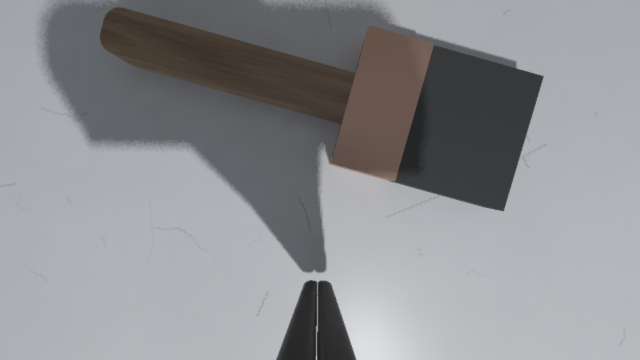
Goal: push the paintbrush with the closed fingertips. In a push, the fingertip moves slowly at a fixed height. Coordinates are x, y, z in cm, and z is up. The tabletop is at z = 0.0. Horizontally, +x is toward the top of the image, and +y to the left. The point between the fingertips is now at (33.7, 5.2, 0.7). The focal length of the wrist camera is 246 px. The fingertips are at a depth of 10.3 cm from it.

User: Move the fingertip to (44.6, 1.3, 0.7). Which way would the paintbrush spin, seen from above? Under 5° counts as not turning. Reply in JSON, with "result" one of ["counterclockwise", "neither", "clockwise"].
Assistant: {"result": "counterclockwise"}

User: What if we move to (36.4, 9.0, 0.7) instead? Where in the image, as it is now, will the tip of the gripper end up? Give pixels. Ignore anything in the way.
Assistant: (224, 222)

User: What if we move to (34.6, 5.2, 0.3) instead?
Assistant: (317, 259)

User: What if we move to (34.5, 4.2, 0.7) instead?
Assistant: (341, 265)
